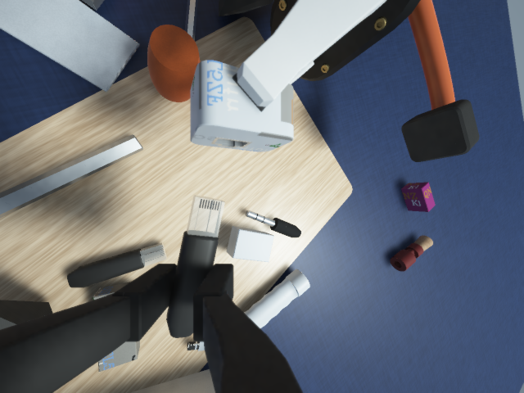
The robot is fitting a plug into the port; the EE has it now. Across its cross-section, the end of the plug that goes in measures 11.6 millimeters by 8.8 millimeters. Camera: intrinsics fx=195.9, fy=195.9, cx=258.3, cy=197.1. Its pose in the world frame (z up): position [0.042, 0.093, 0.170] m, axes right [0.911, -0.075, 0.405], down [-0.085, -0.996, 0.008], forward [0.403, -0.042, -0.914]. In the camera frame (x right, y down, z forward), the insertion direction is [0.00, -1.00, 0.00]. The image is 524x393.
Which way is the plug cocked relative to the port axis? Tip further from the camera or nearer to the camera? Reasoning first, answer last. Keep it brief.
If it were straight, the plug would be seen about 90° from end-on
It's seen about 94° from end-on
Its rear end leans 94 - 90 = 4° further from the camera, so its tip points nearer to the camera
So: nearer
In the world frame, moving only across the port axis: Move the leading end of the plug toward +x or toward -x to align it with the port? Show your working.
Move to the right ≈ 8.7 mm, along [0.97, -0.08, 0.22]
Move further from the camera ≈ -2.7 mm, along [0.22, -0.03, -0.98]
x: 8.7 × 0.97 + -2.7 × 0.22 = 7.8 mm
So: +x
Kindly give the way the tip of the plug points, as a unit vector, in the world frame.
[0.27, 0.96, 0.10]
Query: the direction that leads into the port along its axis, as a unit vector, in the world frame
[0.09, 1.00, -0.01]
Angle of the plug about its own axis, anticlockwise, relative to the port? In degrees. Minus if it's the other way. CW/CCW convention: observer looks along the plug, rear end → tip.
+2
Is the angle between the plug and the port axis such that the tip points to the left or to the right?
right
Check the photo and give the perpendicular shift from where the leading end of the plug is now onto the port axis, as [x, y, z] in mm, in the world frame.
[7.9, -0.6, 4.5]
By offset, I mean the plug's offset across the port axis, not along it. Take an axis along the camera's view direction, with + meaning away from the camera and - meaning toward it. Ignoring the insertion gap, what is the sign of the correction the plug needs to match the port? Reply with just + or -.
-
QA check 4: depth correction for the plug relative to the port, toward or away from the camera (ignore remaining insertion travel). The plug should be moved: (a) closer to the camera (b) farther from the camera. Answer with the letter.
a
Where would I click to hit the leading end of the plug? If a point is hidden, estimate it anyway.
(209, 198)
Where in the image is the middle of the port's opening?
(231, 142)
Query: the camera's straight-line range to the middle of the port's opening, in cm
8.2 cm
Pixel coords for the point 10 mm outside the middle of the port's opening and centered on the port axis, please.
(231, 167)
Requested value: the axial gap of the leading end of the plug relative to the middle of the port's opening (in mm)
22.2 mm
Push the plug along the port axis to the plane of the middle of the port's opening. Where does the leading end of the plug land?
(209, 143)
